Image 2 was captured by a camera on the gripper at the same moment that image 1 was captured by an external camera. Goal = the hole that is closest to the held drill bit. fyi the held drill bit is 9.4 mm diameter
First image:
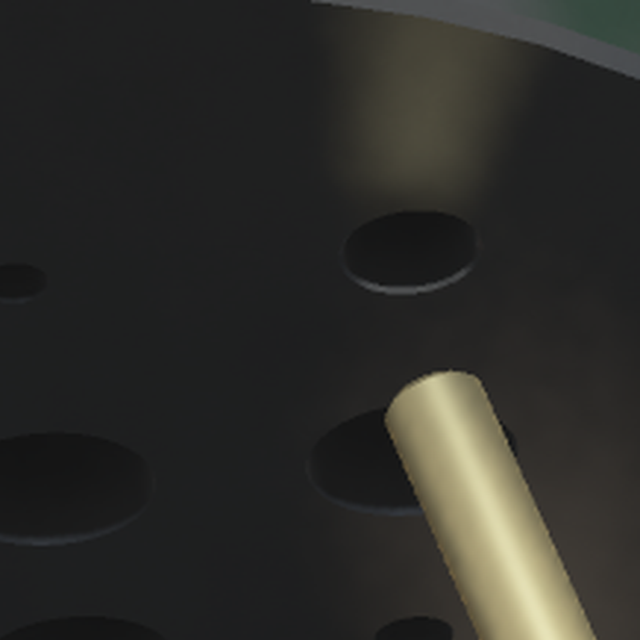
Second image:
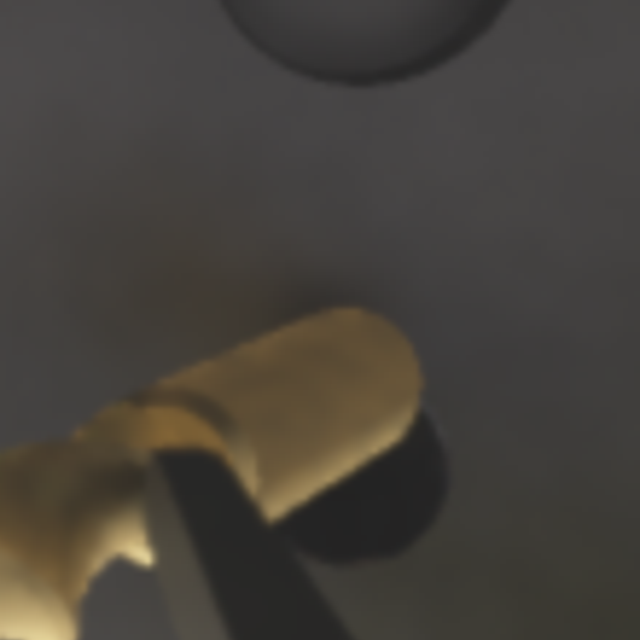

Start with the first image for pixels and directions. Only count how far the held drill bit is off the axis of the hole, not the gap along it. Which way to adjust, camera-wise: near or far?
Near.

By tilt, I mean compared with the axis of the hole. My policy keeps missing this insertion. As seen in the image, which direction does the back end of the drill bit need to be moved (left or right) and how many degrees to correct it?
Left, 15 degrees

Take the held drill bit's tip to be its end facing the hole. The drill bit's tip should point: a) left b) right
b

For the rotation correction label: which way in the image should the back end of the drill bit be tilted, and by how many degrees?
Left, 15°
